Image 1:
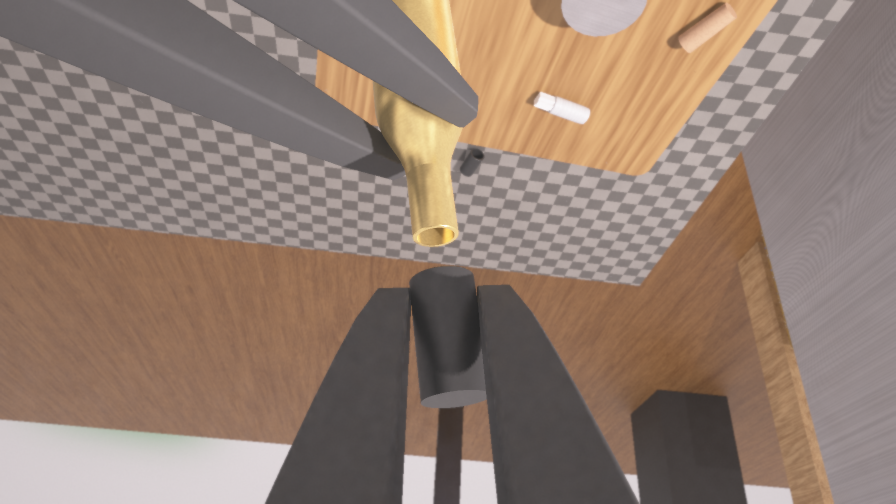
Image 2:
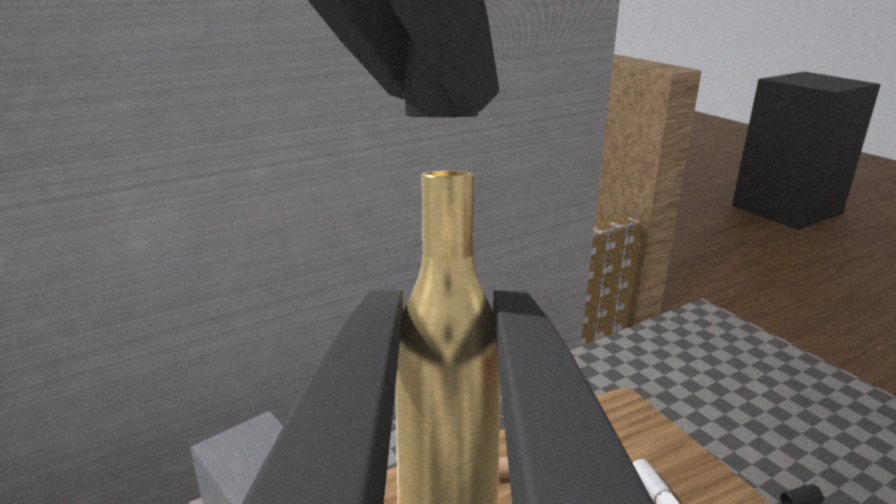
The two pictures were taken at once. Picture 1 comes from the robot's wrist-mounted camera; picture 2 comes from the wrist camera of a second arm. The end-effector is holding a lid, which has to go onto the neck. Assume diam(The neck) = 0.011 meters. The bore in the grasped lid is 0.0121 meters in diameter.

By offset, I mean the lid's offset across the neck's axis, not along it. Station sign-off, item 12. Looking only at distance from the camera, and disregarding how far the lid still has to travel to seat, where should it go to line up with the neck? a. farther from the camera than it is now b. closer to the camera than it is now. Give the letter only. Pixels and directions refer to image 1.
a
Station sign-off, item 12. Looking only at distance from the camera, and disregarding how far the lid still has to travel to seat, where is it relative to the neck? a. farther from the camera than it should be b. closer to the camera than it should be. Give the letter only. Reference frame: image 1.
b
